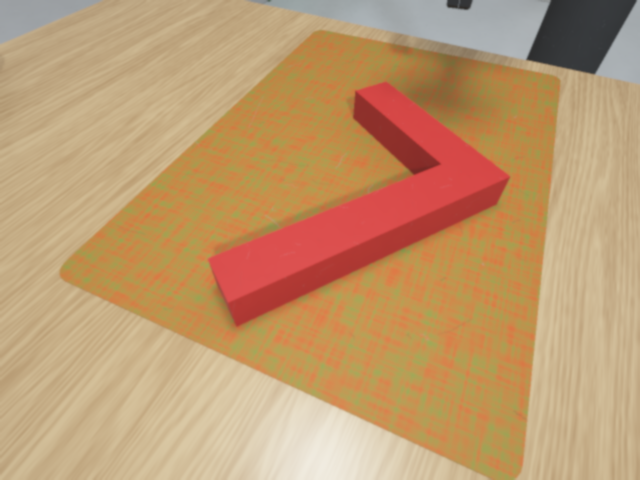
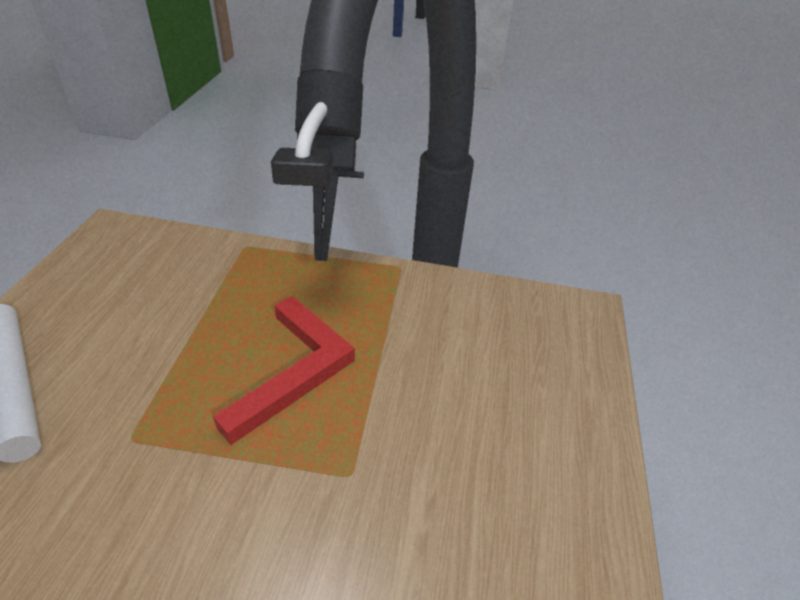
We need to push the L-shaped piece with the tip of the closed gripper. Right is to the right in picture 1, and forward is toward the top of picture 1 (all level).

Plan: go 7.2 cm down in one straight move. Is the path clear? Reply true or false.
false
